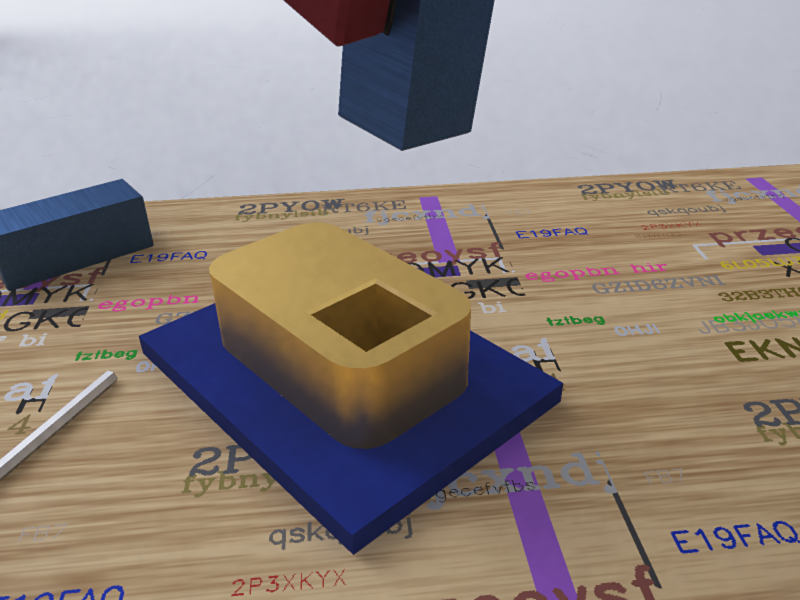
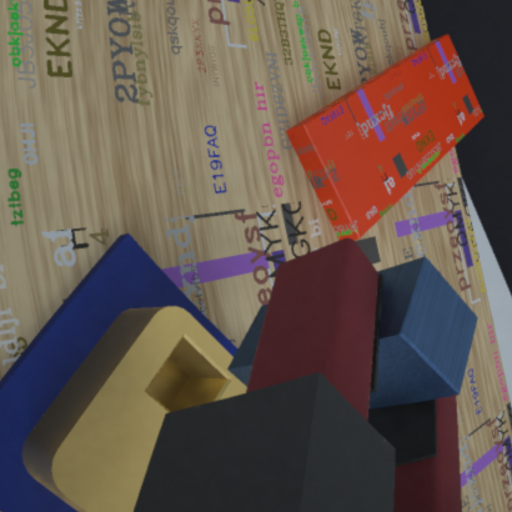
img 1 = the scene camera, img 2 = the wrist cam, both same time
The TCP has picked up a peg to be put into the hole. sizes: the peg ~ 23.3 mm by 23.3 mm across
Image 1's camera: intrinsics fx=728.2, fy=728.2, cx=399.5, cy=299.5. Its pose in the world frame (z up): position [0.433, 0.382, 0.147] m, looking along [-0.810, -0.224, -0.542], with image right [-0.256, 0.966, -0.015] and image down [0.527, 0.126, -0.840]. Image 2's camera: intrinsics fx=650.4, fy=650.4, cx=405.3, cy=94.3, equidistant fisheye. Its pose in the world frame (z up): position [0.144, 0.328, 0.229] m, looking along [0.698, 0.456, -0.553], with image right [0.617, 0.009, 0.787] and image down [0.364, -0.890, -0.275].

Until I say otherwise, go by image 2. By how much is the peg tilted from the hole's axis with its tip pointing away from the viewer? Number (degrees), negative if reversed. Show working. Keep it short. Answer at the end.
Tip at (271, 362)
50 mm back along its center line: (413, 332)
If it were straight, that would be at (414, 360)
The difference has a component of 1.6 px away from the viewer
At about 2.64 px/mm, that's 1.6 / 2.64 = 0.6 mm
Its back end leans asin(0.6 / 50) = 1° that way, so its tip points toward the viewer
So: -1
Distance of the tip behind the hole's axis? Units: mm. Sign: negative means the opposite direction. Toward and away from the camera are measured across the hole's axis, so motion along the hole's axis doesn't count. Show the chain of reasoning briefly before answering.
Image 2: tip at (271, 362), hole at (190, 385)
Image 1: tip at (404, 125), hole at (371, 312)
Let g be the gap along the axis, d the offset away from image 2's camera, and s the offset downward in image 2
s ≈ -8.6 mm
In image 2 it looks 22.2 mm out along the axis: 0.55 g + 0.83 d + 0.03 s = 22.2
In image 1 it looks 45.5 mm out along the axis: 0.83 g - 0.53 d + 0.15 s = 45.5
Solving: g = 51.8 mm, d = -7.2 mm
So: -7.2
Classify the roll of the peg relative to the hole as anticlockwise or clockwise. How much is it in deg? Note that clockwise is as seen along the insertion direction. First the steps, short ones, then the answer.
Across its tip, its midline runs from (244, 338) to (296, 385)
Matched to the hole, that would run from (244, 338) to (296, 385)
So it's rolled about 0°
So: 0°
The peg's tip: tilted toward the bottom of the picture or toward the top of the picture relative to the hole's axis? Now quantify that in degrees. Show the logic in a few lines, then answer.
Tip at (271, 362)
50 mm back along its center line: (413, 332)
If it were straight, that would be at (414, 360)
The difference has a component of 28.3 px toward the top of the picture
At about 4.24 px/mm, that's 28.3 / 4.24 = 6.7 mm
Its back end leans asin(6.7 / 50) = 8° that way, so its tip points toward the bottom of the picture
So: down, 8°
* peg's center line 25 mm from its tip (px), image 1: (417, 20)
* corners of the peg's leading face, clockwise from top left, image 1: (341, 117), (406, 103), (467, 133), (401, 151)
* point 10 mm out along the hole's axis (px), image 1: (369, 281)
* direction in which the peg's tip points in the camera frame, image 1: [-0.11, 0.81, 0.57]
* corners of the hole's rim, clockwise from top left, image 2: (184, 336), (229, 379), (196, 432), (148, 390)
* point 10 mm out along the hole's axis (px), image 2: (206, 386)
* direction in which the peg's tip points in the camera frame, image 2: [-0.78, 0.39, 0.48]
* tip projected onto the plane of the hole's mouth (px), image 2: (173, 359)
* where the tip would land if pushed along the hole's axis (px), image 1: (406, 301)
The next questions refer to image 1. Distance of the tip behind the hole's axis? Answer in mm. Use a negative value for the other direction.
5.0
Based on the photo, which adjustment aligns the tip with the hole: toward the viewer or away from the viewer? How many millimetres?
toward, 5.0 mm
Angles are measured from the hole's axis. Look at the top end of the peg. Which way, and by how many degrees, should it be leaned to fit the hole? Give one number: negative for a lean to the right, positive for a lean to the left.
+7°
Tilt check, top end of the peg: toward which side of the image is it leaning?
Right
